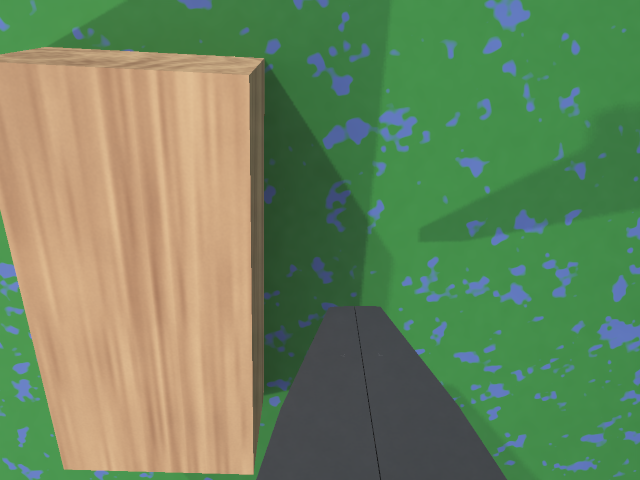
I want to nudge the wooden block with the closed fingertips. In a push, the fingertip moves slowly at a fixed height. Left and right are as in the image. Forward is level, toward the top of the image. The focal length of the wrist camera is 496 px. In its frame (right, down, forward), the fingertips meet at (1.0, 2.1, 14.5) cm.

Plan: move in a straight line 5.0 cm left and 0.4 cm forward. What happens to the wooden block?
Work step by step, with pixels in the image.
The push goes from (354, 311) to (182, 302).
In the image, it goes mostly left.
The center of mass is at (157, 277). Projected to the push's height, it's at (145, 297).
The push's line passes through the center of mass.
Pushing left, through the center of mass, slides it with almost no turn.
Answer: It slides along with almost no turn.
